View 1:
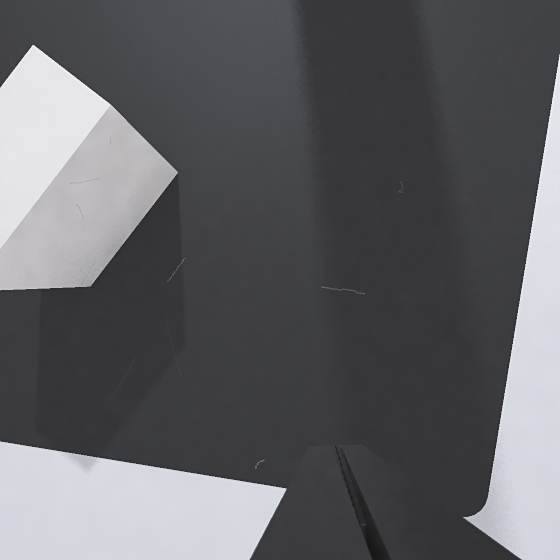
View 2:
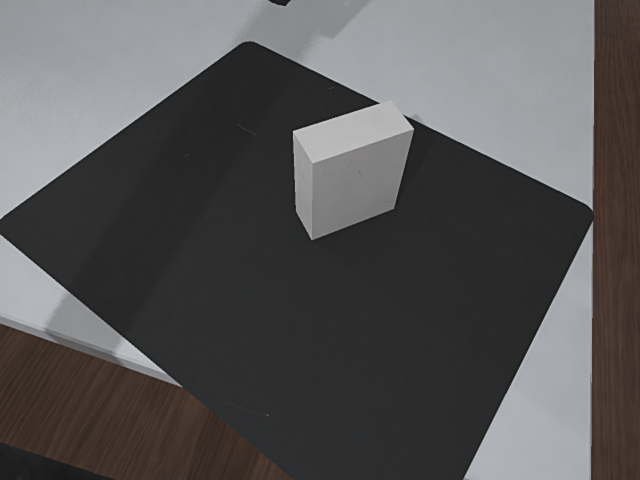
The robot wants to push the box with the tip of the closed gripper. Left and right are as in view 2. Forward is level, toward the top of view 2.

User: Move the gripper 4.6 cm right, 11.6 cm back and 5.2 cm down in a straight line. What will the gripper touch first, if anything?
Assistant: The box
